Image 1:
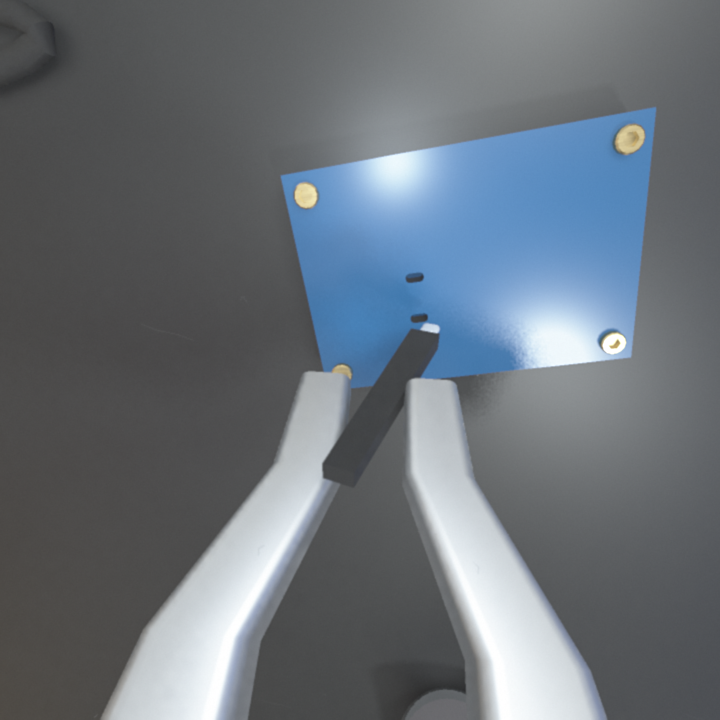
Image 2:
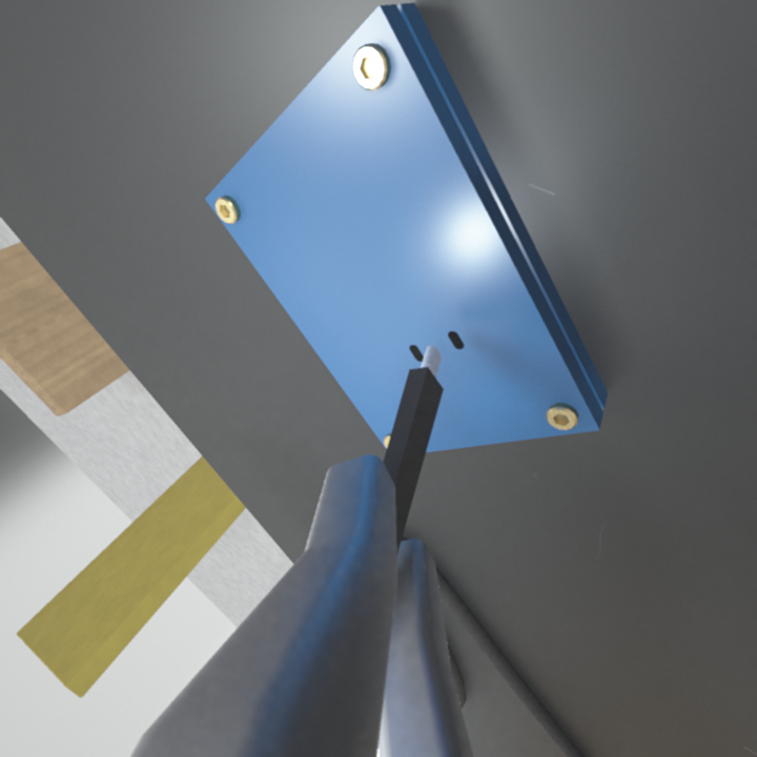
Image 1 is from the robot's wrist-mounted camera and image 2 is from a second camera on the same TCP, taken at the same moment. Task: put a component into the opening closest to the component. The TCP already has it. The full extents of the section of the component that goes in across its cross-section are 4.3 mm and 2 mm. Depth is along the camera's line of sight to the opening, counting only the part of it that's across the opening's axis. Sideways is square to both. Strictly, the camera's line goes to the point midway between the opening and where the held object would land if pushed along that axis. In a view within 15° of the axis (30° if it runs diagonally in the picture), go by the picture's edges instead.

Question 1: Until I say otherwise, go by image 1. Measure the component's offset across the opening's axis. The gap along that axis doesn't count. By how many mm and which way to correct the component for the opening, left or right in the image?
2.7 mm left

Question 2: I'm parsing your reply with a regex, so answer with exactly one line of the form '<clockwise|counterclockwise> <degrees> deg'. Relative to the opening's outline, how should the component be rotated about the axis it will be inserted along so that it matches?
counterclockwise 12 deg

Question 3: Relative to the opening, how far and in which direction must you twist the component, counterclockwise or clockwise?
Twist it 12° counterclockwise.

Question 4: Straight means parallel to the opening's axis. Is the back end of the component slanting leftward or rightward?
It slants leftward.

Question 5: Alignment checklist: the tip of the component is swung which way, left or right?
right
